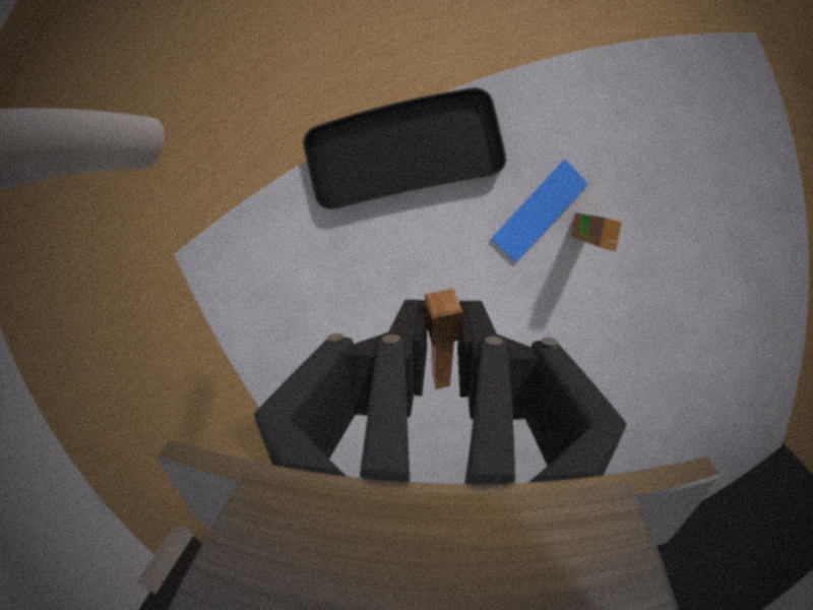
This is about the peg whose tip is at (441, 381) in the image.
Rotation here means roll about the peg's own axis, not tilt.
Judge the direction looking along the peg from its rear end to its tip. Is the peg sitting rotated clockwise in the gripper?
No
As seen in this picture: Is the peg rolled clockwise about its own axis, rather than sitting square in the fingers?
No
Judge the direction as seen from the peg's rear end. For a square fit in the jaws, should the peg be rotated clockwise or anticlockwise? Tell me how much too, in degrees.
Clockwise, 16°
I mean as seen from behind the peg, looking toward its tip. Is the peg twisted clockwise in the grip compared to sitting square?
No
